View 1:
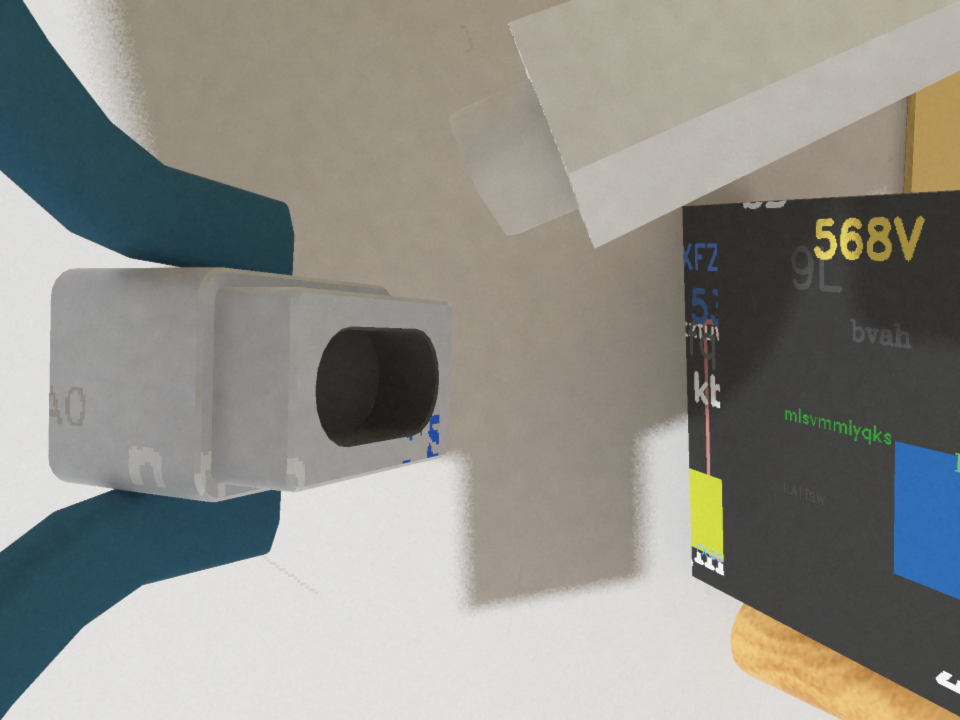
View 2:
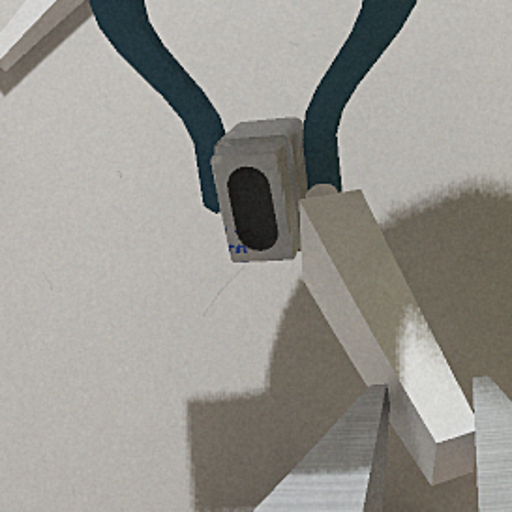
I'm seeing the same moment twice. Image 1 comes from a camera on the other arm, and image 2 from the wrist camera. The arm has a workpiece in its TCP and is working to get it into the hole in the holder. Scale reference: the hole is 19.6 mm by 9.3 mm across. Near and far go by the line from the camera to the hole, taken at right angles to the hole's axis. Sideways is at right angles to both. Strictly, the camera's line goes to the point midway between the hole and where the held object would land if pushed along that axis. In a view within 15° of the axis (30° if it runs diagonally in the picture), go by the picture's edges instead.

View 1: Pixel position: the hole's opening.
[384, 384]
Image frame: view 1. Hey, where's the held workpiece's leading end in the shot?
[480, 180]
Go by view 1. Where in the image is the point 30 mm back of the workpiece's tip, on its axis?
[843, 25]
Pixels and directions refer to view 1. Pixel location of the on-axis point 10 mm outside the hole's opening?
[489, 390]
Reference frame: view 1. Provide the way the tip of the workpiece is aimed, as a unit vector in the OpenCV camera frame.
[-0.92, 0.36, 0.15]
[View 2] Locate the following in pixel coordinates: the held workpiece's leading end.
[321, 217]
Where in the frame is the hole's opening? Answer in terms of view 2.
[252, 209]
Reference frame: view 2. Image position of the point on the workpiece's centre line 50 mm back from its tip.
[418, 393]
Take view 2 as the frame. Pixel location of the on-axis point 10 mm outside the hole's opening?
[241, 227]
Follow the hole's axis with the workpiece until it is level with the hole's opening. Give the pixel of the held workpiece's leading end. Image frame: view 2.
[327, 201]
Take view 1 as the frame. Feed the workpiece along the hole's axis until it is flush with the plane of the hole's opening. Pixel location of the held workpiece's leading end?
[386, 185]
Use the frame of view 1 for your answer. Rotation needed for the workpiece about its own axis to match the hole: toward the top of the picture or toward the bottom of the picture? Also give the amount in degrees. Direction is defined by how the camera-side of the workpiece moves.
down, 7°
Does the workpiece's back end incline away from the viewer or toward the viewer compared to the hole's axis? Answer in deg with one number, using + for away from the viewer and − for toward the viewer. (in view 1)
18
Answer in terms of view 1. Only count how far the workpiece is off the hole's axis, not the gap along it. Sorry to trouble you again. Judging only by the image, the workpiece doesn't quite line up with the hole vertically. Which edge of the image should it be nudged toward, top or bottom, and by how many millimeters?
Bottom, 17.0 mm
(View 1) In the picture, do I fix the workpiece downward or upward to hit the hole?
Fix it downward in the picture.
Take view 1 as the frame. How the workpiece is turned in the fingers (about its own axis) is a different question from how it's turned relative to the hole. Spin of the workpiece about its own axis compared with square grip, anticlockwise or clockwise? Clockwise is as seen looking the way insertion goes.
clockwise
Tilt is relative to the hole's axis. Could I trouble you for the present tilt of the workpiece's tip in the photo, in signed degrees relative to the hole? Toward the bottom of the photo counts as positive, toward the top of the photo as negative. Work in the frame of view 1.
+22°
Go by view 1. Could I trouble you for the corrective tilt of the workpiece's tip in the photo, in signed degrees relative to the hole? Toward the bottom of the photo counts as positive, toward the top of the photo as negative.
-22°
